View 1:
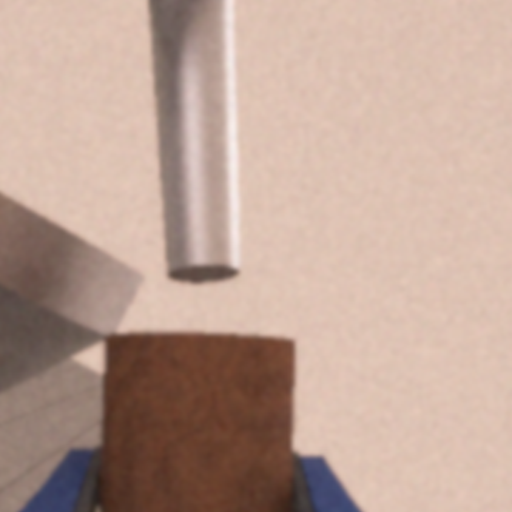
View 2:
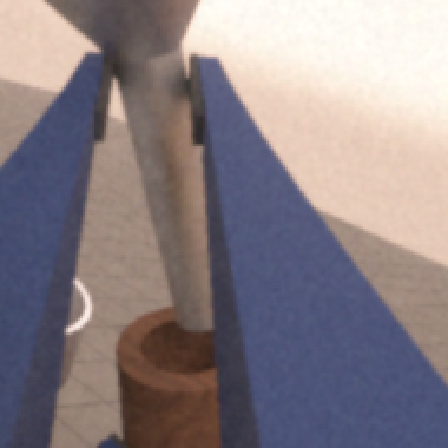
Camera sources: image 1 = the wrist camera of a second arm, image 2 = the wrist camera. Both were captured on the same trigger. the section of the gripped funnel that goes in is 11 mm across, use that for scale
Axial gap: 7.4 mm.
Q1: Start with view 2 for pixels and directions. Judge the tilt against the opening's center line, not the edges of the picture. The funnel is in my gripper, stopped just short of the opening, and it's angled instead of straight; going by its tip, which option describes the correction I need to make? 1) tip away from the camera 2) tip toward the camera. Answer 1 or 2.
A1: 1
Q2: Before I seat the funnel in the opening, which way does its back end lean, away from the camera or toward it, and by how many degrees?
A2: Away from the camera, by 3 degrees.
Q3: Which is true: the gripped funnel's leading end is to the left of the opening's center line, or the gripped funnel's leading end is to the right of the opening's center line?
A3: Right
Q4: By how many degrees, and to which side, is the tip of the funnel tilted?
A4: 9° to the right
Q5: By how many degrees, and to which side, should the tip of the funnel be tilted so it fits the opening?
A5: 9° to the left
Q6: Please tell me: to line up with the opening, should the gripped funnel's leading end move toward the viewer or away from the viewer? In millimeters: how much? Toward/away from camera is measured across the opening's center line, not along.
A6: Away, 2.8 mm
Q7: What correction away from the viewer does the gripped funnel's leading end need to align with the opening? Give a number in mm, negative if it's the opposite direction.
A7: +2.8
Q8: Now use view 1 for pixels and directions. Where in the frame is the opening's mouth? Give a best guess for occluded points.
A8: (200, 338)
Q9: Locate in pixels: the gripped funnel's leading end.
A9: (203, 274)
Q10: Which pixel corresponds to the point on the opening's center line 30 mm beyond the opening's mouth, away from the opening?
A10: (207, 93)
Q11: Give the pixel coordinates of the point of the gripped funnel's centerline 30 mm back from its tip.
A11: (191, 36)
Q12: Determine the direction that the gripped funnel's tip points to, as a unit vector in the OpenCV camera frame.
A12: [0.04, 0.99, -0.14]
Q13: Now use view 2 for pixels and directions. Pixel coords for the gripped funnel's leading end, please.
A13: (203, 315)
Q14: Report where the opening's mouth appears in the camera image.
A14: (186, 345)
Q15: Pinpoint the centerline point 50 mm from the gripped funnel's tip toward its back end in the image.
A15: (139, 20)
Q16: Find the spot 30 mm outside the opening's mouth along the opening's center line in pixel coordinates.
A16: (178, 181)
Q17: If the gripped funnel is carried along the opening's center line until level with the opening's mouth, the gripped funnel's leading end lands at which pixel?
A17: (205, 355)
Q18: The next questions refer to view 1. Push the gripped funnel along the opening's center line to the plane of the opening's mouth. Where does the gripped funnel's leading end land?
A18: (201, 336)
